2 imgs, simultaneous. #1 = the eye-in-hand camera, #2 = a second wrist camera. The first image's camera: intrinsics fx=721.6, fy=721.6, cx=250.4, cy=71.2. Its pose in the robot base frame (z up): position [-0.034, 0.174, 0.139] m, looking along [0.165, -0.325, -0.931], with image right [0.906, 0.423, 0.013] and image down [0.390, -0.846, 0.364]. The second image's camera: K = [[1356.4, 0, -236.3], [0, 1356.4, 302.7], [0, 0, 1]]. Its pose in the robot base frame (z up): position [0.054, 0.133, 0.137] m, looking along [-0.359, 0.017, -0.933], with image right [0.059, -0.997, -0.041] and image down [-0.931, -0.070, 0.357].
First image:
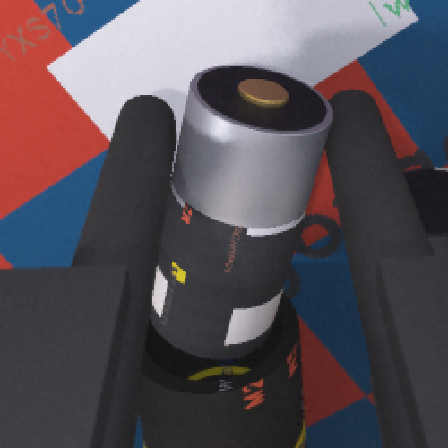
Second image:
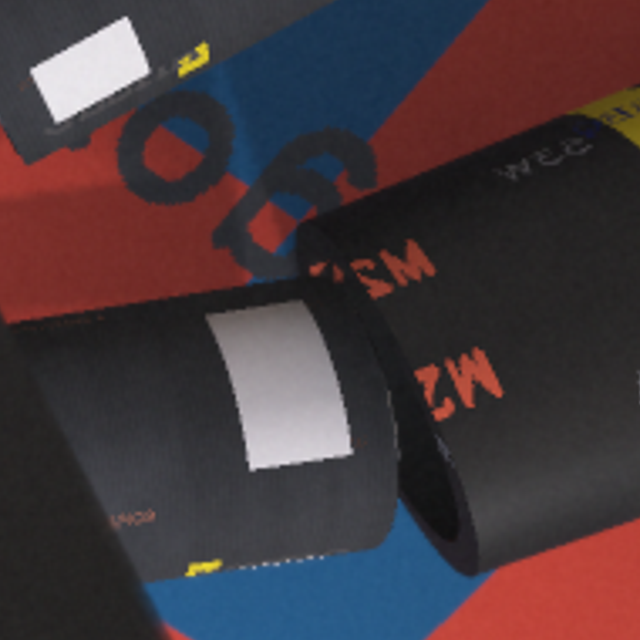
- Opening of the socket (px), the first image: (213, 327)
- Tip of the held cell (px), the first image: (210, 310)
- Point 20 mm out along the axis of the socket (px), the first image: (204, 245)
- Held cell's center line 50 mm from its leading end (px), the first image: (262, 95)
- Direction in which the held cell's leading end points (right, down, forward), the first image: [-0.21, 0.89, 0.40]
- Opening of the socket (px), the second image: (379, 395)
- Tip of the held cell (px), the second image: (340, 410)
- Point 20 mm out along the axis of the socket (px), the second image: (172, 474)
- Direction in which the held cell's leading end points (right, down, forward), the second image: [0.99, -0.16, -0.05]
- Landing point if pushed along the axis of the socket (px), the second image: (377, 396)
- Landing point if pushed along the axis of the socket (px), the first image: (211, 324)
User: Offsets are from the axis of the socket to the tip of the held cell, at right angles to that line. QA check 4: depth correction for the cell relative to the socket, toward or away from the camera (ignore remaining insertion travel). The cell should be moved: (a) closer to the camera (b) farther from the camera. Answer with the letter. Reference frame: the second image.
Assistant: a
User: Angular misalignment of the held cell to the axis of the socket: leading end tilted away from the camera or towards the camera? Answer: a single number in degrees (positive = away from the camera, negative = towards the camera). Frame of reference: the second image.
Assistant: 11
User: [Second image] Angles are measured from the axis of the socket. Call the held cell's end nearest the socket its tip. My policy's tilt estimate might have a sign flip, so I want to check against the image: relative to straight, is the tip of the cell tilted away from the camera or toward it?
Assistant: The tip is tilted away from the camera.
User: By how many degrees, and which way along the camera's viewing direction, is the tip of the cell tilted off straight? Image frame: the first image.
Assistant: 5° away from the camera
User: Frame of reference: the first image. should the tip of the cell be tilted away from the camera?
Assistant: no
